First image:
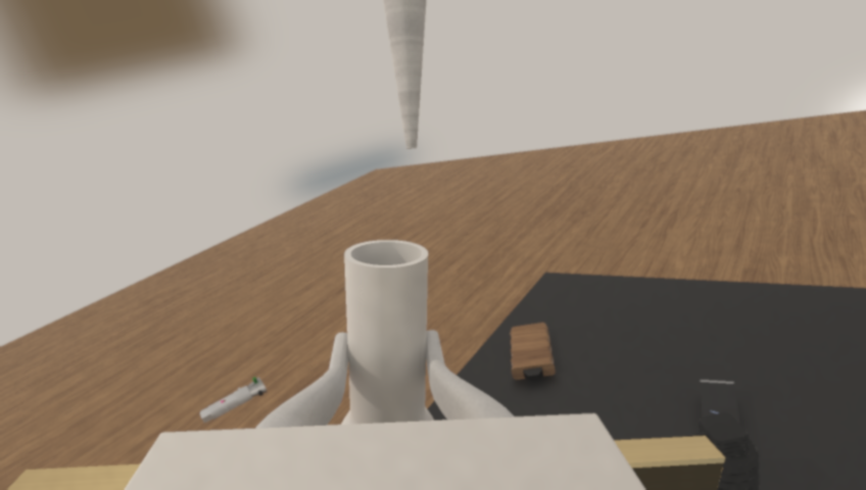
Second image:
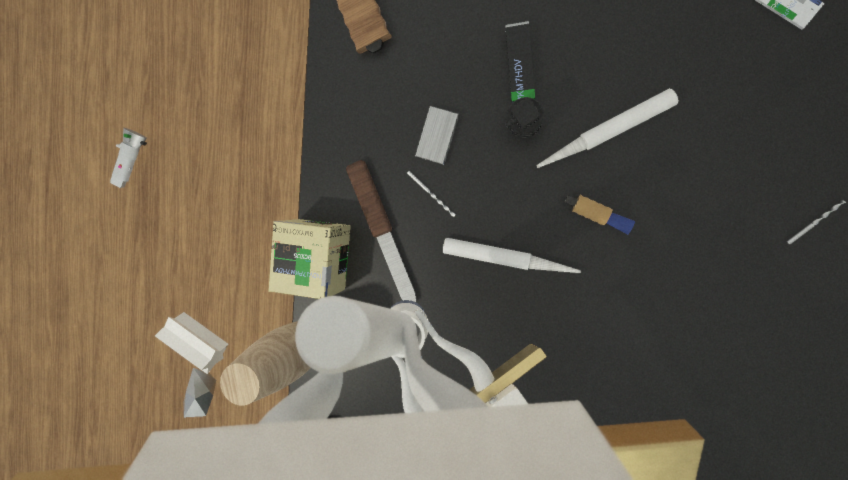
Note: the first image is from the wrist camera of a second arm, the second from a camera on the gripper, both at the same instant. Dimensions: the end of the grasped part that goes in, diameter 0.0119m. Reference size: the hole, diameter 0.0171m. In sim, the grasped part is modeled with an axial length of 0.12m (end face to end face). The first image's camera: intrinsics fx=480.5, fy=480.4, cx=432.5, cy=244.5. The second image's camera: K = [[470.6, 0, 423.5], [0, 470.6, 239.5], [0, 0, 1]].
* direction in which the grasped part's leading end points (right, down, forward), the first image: [0.04, 0.98, 0.17]
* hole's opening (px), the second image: (404, 336)
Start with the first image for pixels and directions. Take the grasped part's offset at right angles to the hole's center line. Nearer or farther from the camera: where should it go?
nearer
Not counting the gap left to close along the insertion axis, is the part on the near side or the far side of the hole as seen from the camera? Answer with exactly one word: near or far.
far
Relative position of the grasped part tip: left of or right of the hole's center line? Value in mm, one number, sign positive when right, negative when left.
5.9
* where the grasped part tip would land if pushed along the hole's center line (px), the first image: (410, 250)
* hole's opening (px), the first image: (386, 252)
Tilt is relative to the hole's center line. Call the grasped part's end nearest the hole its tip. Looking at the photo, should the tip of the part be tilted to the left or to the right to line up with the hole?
To the left.
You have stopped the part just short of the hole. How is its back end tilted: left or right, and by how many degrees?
Left, 3°
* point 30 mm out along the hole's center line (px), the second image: (403, 344)
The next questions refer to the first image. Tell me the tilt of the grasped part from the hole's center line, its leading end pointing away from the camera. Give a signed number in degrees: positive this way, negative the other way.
-9
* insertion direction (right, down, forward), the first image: [-0.02, 0.95, 0.31]
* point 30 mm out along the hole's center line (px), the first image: (385, 124)
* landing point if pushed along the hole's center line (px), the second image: (412, 326)
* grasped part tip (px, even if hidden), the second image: (412, 331)
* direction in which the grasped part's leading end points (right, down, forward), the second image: [0.10, 0.19, 0.98]
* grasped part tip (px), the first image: (411, 148)
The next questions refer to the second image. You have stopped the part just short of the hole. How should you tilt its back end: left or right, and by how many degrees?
Right, 7°
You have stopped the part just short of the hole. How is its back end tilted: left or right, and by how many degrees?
Left, 7°
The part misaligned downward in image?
No
